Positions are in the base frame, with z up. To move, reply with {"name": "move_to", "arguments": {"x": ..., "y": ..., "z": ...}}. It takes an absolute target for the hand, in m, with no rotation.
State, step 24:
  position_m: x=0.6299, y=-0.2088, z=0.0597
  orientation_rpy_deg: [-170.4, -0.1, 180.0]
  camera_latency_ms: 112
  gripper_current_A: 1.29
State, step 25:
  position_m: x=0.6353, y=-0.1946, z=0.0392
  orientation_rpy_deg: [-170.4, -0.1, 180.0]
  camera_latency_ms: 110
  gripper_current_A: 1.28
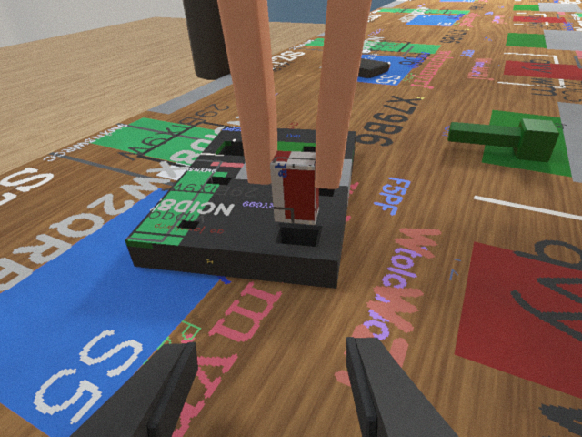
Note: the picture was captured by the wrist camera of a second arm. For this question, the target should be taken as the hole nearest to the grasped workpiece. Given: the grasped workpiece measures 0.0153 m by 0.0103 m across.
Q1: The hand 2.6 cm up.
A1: {"name": "move_to", "arguments": {"x": 0.6353, "y": -0.1946, "z": 0.0652}}

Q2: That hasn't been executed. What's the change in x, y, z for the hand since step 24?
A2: x=0.0054, y=0.0142, z=-0.0205

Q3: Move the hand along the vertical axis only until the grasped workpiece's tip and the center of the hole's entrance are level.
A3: {"name": "move_to", "arguments": {"x": 0.6353, "y": -0.1946, "z": 0.0304}}
